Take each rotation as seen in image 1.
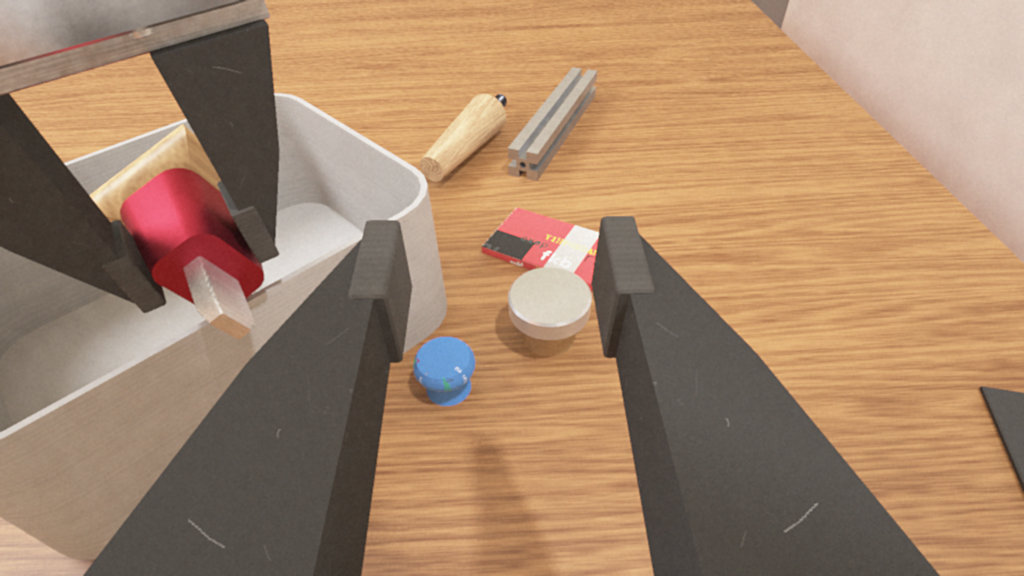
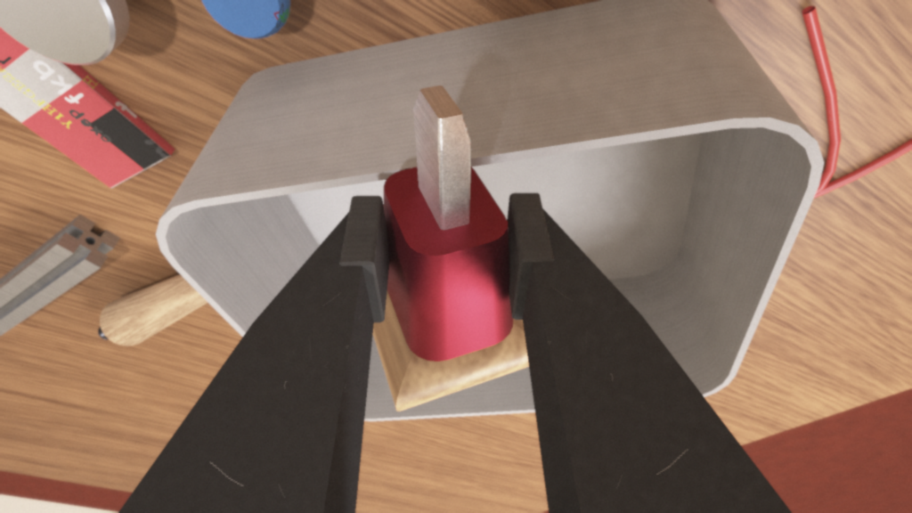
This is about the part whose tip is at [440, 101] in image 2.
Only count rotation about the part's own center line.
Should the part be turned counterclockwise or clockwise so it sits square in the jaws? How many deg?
clockwise, 19.2°
